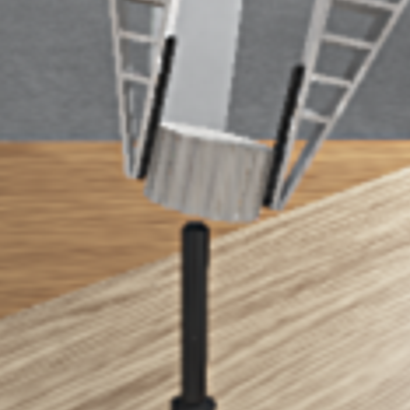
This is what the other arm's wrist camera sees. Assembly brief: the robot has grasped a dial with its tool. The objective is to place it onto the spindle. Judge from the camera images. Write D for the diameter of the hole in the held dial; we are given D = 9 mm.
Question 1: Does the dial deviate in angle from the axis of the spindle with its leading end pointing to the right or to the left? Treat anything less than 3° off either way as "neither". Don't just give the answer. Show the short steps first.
Leading end at (200, 205)
20 mm back along its center line: (216, 139)
If it were straight, that would be at (202, 137)
The difference has a component of 14.1 px to the right
At about 3.47 px/mm, that's 14.1 / 3.47 = 4.1 mm
Its tail end leans asin(4.1 / 20) = 12° that way, so its leading end points to the left
Answer: left

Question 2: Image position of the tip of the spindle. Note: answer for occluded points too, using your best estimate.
(195, 222)

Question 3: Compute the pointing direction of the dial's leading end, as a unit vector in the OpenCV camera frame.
[-0.21, 0.95, 0.23]

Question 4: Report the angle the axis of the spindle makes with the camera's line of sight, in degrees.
77

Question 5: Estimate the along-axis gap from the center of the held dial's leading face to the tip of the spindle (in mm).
6.0

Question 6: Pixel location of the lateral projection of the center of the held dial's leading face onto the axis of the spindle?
(195, 203)

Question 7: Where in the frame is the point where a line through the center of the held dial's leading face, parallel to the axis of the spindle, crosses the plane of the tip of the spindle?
(200, 225)
